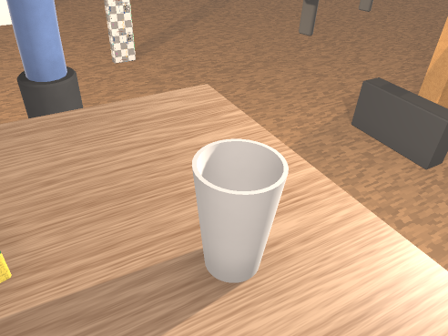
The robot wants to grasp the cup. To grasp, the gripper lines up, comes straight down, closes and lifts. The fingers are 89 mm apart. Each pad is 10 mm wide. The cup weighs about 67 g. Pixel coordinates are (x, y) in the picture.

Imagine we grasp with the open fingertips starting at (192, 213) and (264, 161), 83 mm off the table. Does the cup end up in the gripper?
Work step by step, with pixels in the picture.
Way in: clear.
The fingers overlap it by 24 mm from their tips.
Width at the pads: 69 mm
Once gripped, the pads press on it about 5° from head-on.
Weight: about 67 g
Center of mass: (235, 218), 7 mm horizontally from the middle of where it's gripped
The pads can hold that.
Answer: Yes.
